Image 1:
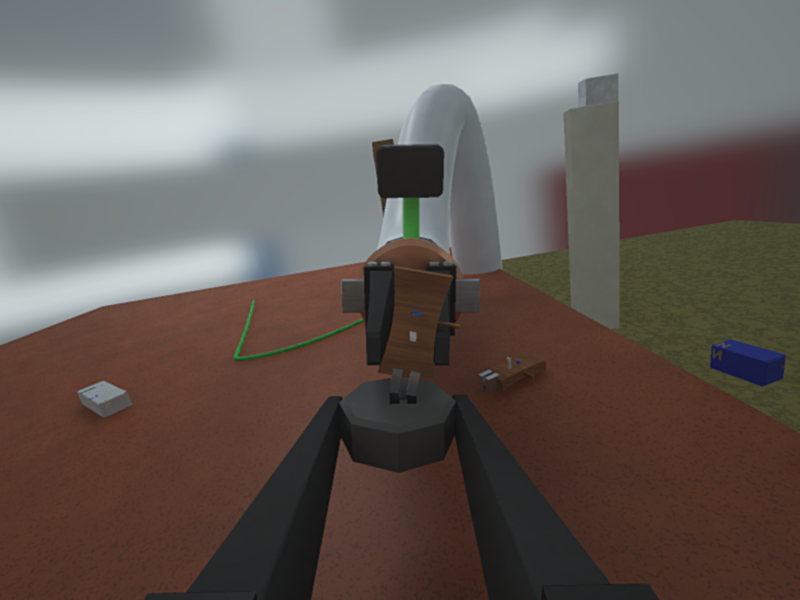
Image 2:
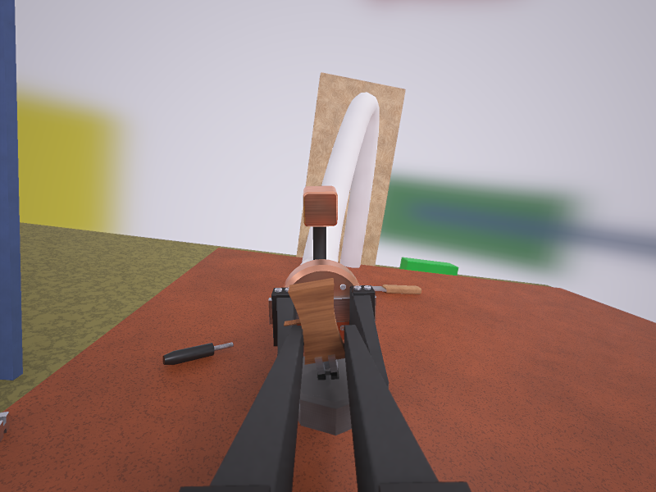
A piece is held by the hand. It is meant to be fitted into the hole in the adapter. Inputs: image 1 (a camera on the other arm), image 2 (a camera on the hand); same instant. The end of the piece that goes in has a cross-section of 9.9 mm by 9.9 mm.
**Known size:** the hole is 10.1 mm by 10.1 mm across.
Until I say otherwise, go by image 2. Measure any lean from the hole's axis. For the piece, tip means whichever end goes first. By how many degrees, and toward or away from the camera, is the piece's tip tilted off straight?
2 degrees, away from the camera.

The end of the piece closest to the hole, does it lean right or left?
It leans right.

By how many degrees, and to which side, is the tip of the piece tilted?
10° to the right
